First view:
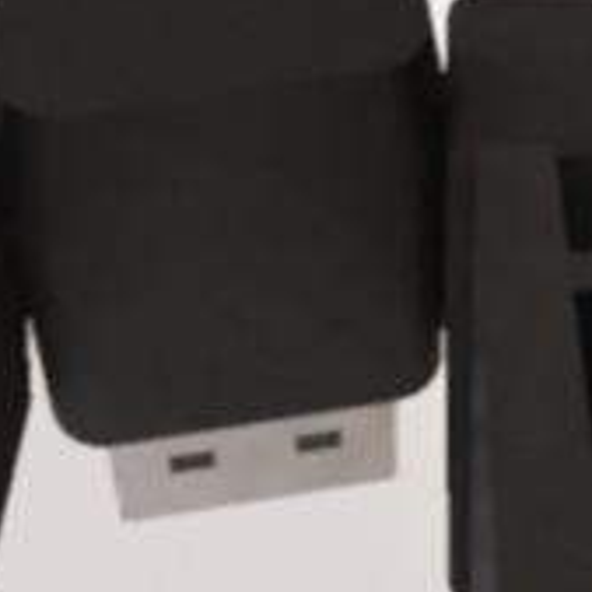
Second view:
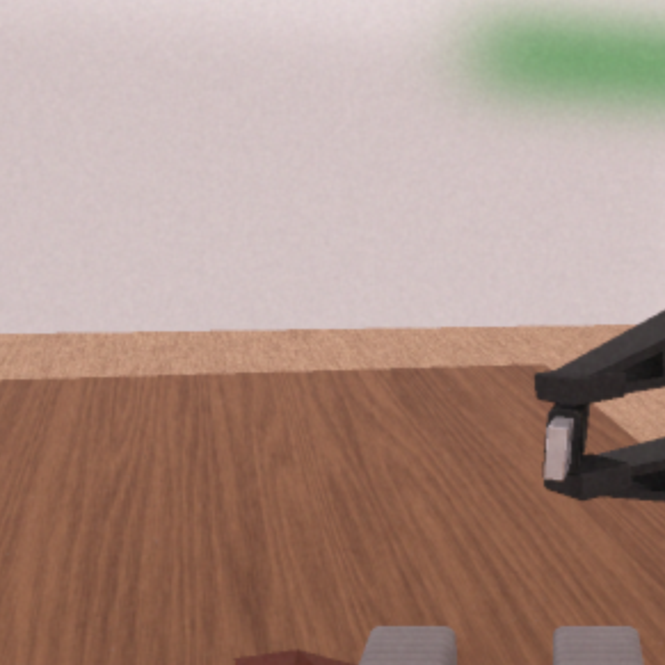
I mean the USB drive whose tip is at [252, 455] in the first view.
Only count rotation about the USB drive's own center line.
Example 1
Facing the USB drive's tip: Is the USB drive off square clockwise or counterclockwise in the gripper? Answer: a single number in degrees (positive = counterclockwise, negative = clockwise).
-10
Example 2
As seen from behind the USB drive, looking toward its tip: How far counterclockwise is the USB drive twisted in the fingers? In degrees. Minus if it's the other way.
10
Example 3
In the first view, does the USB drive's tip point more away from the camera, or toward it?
away
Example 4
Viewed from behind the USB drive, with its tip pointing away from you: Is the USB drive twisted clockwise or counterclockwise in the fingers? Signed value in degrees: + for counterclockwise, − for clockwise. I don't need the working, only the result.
10
